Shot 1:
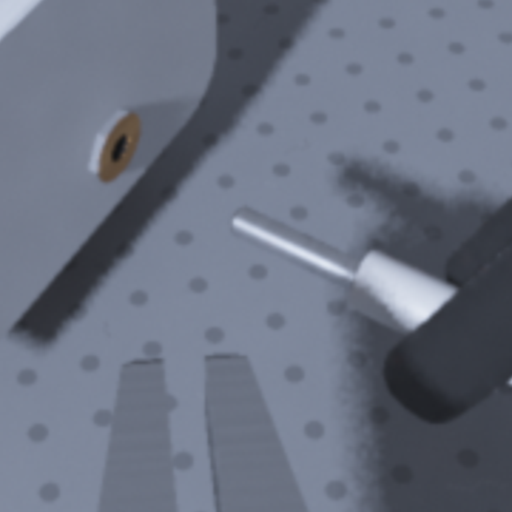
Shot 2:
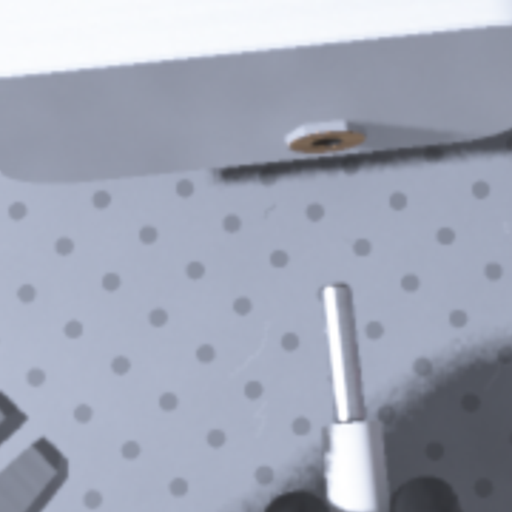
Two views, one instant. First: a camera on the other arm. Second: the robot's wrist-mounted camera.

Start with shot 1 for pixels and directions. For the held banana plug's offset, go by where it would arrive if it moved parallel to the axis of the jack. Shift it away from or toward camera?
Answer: Toward
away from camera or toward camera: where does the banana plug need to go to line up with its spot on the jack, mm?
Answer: toward camera, 1 mm
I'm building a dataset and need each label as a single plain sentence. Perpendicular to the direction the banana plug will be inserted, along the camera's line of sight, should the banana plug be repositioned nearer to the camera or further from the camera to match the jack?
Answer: It should be repositioned nearer to the camera.
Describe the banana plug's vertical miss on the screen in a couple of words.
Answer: Too far down
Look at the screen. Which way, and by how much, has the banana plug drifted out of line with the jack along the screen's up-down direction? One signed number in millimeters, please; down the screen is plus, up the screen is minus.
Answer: +2 mm
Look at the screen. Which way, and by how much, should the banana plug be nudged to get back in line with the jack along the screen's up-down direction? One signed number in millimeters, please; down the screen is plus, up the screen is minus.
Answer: -2 mm
